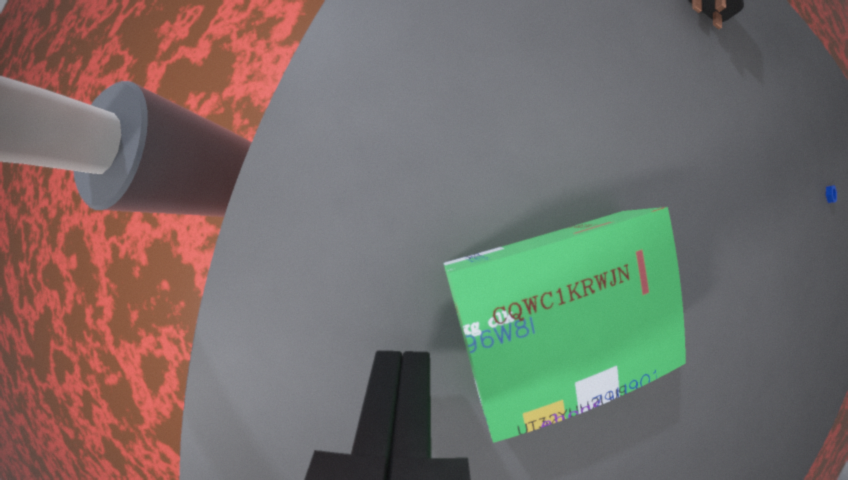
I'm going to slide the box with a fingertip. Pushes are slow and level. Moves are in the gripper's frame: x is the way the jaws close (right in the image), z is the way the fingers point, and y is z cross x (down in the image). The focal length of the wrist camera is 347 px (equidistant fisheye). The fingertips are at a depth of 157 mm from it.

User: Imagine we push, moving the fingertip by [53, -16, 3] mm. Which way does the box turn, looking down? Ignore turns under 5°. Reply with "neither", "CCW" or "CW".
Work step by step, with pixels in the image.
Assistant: The push goes from [403, 368] to [516, 336].
In the image, it goes mostly right.
The center of mass is at [572, 317].
The push's line passes through the center of mass.
Pushing right, through the center of mass, slides it with almost no turn.
Answer: neither

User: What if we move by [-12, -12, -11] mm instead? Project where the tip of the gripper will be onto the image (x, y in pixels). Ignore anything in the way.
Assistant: [372, 359]

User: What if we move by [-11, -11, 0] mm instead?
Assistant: [378, 348]
